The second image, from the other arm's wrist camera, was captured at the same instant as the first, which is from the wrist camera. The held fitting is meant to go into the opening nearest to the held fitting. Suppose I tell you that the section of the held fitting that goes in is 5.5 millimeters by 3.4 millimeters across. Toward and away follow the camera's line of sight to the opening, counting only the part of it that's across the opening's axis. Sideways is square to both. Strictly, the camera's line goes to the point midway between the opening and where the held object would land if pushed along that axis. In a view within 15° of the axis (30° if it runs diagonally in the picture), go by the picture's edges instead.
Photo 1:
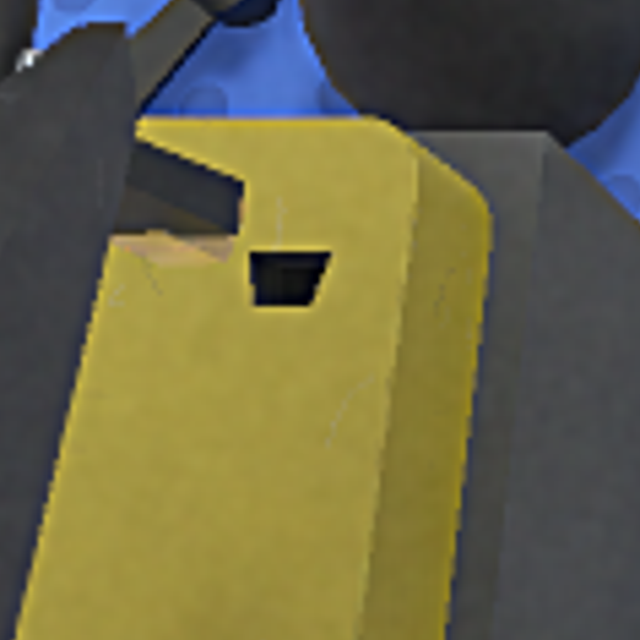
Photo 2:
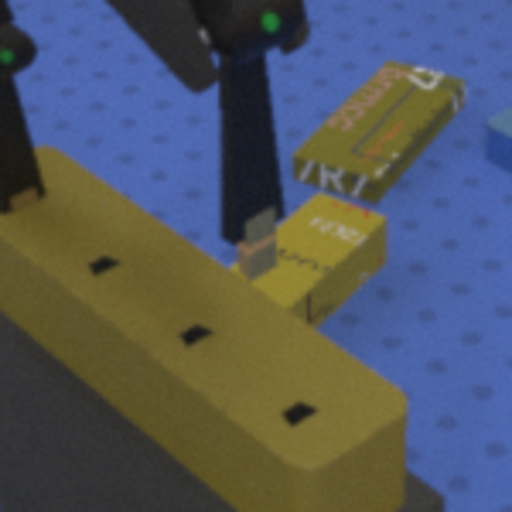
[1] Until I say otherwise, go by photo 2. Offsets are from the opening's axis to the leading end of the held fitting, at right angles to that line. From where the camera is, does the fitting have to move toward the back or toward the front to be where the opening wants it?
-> back
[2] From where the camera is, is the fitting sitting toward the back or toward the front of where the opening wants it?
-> front
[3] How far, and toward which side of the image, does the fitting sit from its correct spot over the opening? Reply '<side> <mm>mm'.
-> left 5mm
